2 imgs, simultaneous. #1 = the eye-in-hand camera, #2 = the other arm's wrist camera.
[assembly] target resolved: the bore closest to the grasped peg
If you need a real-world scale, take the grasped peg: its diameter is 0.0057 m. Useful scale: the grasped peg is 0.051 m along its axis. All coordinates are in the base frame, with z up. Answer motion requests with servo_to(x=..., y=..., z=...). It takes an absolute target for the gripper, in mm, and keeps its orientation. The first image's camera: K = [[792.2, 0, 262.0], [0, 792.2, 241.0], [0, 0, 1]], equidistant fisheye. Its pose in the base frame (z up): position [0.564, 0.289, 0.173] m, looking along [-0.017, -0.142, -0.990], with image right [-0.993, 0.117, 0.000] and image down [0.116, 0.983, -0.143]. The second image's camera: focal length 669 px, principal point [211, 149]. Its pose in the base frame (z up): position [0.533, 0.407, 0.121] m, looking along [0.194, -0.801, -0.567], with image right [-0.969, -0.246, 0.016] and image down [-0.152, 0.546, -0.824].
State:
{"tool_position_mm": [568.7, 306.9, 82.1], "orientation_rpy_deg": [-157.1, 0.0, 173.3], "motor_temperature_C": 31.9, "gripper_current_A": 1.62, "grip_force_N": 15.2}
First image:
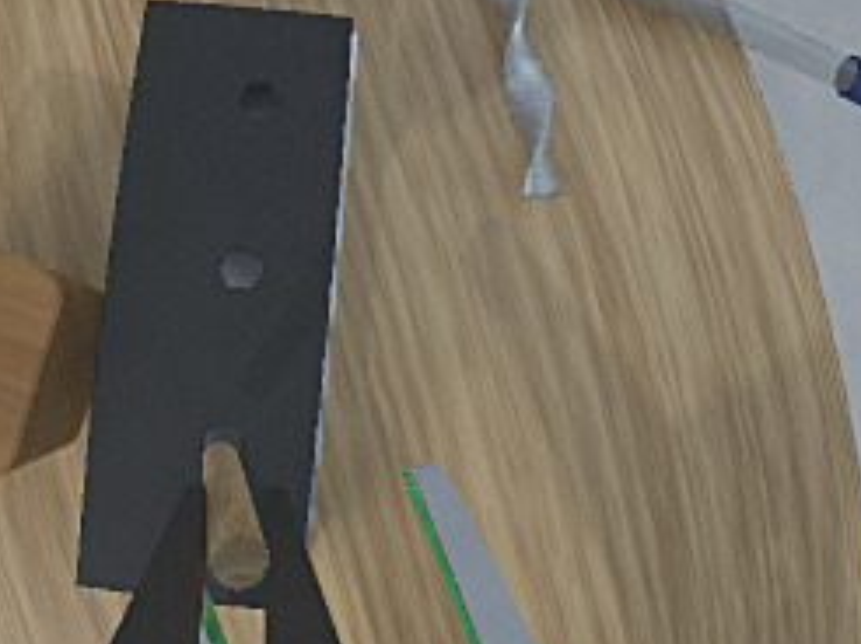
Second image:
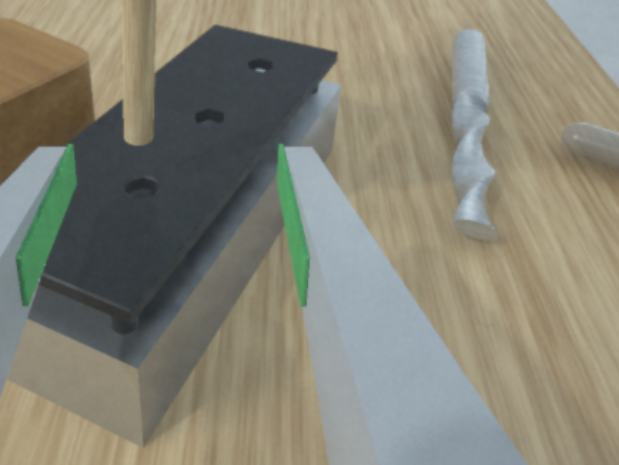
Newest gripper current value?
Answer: 1.62 A
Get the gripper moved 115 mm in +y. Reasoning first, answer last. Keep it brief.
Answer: Now at [568.7, 306.9, 82.1]
Move by [0.0, 115.0, 0.0]
x: 568.7 + 0.0 = 568.7
y: 306.9 + 115.0 = 421.9
z: 82.1 + 0.0 = 82.1
=> servo_to(x=568.7, y=421.9, z=82.1)
